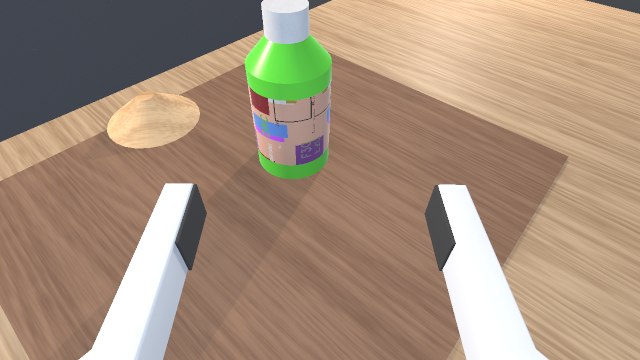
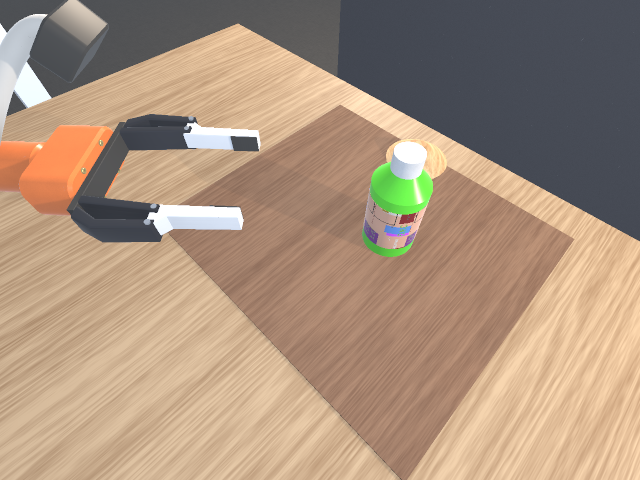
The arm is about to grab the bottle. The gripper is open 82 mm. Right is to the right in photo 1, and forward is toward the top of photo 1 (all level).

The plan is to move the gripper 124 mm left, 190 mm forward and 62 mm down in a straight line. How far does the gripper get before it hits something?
About 133 mm
